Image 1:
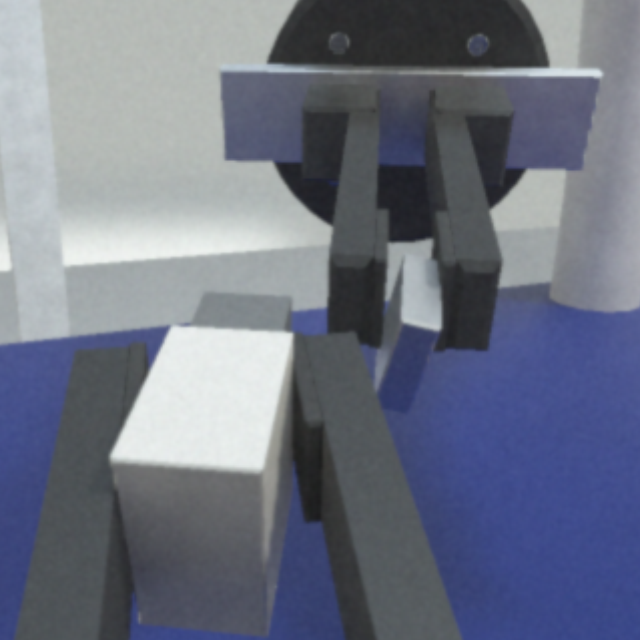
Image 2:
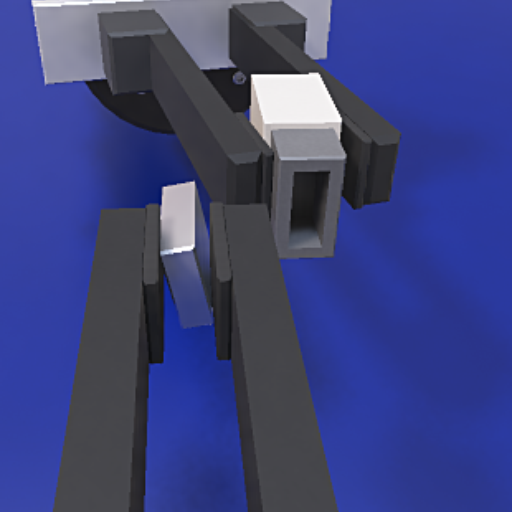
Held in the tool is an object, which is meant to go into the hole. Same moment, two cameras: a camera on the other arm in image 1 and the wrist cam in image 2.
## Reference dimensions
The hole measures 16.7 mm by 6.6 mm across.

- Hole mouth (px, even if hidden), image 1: x=250, y=360
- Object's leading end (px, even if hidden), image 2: x=189, y=220
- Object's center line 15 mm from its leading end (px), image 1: x=407, y=316
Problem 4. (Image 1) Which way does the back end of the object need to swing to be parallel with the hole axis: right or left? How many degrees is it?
1° left
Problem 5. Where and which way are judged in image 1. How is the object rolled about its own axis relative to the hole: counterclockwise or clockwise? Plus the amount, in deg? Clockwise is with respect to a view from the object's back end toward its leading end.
11° counterclockwise
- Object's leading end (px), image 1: x=405, y=369
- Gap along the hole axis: 1.0 mm
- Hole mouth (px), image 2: x=308, y=211
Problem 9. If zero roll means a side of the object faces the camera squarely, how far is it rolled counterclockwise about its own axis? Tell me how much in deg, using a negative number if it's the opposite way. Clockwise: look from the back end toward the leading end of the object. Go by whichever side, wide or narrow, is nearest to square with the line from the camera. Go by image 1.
14
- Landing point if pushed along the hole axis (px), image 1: x=405, y=373
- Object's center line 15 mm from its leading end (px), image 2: x=188, y=268
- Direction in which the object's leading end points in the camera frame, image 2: [-0.06, -0.57, 0.82]
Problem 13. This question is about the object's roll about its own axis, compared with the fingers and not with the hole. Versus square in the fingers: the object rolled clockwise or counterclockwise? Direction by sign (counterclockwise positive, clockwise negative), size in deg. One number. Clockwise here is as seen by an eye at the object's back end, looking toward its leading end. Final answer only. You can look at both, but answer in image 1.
11
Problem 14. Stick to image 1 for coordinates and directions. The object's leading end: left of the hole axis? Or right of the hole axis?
Right
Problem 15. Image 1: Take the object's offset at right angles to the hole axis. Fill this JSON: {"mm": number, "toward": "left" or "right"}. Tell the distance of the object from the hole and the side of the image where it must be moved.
{"mm": 22.1, "toward": "left"}
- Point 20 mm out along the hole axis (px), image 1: x=269, y=294
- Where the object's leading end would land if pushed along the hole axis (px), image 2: x=188, y=217
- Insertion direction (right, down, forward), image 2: [-0.08, -0.57, 0.82]
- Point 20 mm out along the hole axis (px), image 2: x=328, y=276
